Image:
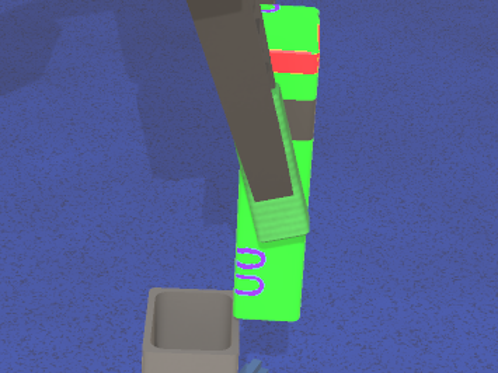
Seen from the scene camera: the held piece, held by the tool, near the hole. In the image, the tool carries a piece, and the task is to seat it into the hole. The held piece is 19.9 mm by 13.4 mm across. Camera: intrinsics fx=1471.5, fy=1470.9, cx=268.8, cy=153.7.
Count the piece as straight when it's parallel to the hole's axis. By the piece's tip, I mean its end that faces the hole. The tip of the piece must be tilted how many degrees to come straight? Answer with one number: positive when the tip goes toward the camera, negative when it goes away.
+6°
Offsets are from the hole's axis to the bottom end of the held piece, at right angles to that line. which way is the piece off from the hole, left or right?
right
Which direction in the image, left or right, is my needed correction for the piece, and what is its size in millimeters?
Left, 15.0 mm
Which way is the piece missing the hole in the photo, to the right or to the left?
It's missing it to the right.
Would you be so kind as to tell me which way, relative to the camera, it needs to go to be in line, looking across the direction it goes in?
Toward the camera
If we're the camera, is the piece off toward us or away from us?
away from us
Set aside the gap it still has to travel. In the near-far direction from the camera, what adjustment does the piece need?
Move it nearer the camera.
